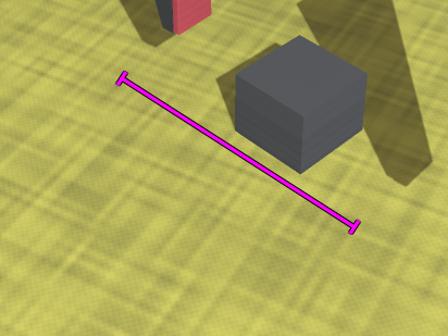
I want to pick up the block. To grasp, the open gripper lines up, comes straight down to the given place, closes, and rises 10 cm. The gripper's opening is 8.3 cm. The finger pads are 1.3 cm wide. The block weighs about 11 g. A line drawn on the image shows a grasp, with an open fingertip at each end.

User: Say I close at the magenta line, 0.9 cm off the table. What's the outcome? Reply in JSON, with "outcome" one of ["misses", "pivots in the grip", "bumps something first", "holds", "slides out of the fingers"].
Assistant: {"outcome": "misses"}
